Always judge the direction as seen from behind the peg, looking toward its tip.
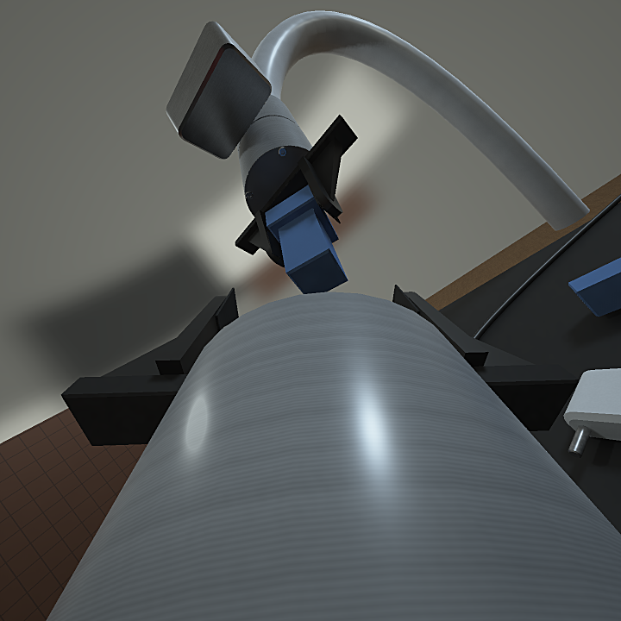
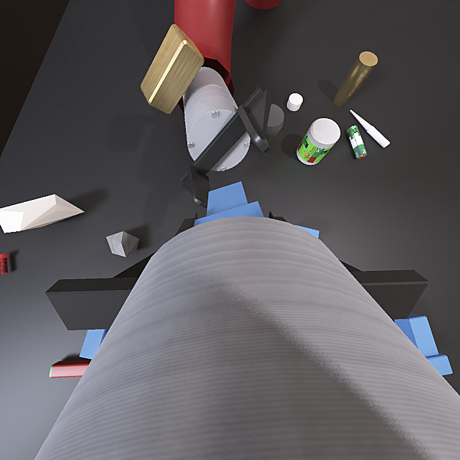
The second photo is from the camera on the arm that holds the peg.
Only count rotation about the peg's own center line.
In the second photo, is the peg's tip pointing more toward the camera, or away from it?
Away
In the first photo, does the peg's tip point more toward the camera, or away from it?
Toward
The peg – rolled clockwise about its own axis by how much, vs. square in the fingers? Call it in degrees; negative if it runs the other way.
-17
